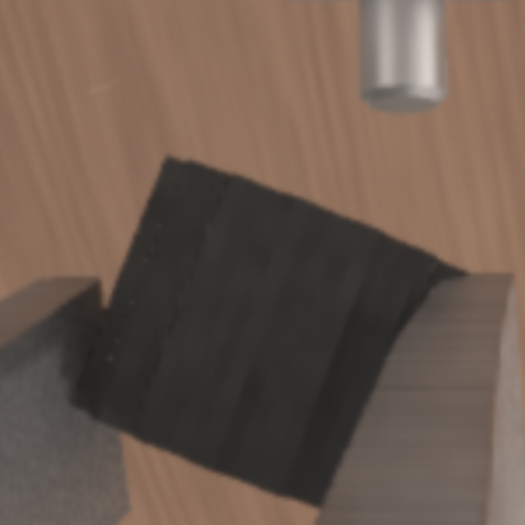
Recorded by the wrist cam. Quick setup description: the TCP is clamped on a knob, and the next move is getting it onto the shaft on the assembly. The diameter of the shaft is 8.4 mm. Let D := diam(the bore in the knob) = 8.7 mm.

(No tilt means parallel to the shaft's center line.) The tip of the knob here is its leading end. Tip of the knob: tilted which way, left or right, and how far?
23° to the right

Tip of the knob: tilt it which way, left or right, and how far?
23° to the left

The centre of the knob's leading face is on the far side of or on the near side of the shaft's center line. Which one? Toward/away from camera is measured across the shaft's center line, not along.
Near side

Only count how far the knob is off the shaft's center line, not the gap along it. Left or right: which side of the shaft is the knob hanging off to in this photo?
left

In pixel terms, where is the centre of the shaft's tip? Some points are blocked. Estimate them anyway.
[403, 104]

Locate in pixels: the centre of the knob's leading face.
[322, 221]

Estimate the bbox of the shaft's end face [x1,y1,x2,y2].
[368, 96, 438, 113]

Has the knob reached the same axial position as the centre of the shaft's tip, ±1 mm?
No

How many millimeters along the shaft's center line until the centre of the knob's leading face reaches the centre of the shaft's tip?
11 mm

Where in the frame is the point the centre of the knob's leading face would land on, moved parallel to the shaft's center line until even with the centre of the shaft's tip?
[320, 99]
